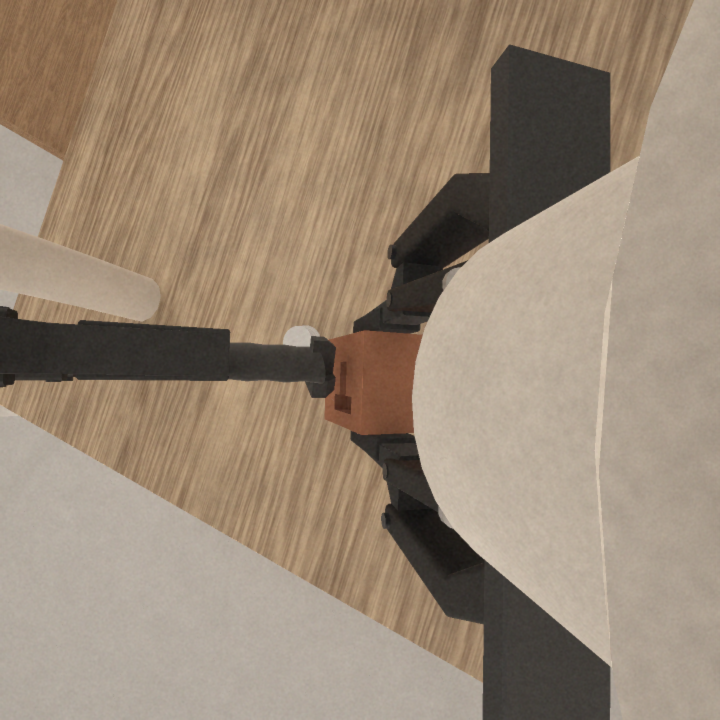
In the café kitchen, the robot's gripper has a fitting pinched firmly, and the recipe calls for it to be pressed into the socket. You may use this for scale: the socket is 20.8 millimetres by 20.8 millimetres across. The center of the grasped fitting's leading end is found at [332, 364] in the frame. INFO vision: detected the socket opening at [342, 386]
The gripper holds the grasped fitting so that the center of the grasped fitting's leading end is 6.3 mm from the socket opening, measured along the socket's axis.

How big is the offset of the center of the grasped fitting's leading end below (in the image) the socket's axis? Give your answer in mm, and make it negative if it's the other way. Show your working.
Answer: Tip at [332, 364], socket at [342, 386]
Gap along the axis ≈ 6.3 mm
Pushed straight in, it lands at [347, 365]
Its miss has a component of 21.8 px up in the image
Scale that way ≈ 2.44 px/mm
Offset = 21.8 / 2.44 = 8.9 mm
Answer: -8.9

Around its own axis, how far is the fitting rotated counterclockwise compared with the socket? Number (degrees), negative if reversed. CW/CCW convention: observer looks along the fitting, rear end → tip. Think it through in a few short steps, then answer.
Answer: Across its tip, its midline runs from [330, 382] to [334, 345]
Matched to the socket, that would run from [331, 384] to [333, 345]
So it's rolled about 18° clockwise
Answer: -18

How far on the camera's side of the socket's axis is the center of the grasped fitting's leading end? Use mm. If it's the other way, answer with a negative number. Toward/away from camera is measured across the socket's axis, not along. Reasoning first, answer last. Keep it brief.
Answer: Tip at [332, 364], socket at [342, 386]
Gap along the axis ≈ 6.3 mm
Pushed straight in, it lands at [347, 365]
Its miss has a component of 3.7 px toward the camera
Scale that way ≈ 0.82 px/mm
Offset = 3.7 / 0.82 = 4.5 mm
Answer: 4.5

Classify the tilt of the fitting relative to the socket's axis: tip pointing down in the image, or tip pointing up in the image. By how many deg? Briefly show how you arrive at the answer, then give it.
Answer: Tip at [332, 364]
30 mm back along its center line: [254, 360]
If it were straight, that would be at [254, 361]
The difference has a component of 1.0 px up in the image
At about 2.69 px/mm, that's 1.0 / 2.69 = 0.4 mm
Its rear end leans asin(0.4 / 30) = 1° that way, so its tip points down in the image
Answer: down, 1°

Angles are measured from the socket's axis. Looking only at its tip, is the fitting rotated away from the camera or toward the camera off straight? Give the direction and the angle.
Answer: Toward the camera, 4°
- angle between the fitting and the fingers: 7°
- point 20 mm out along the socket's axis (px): [295, 386]
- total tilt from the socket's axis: 4°
